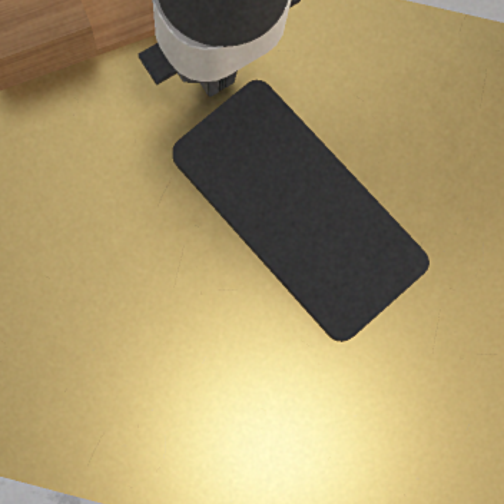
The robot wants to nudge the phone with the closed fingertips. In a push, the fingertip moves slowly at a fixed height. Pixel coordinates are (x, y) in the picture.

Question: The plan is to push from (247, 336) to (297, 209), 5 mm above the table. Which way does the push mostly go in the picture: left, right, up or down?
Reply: up

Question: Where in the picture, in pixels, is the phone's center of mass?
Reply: (298, 207)

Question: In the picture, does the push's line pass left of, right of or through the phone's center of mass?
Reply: Through it

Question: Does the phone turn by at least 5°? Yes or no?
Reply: No
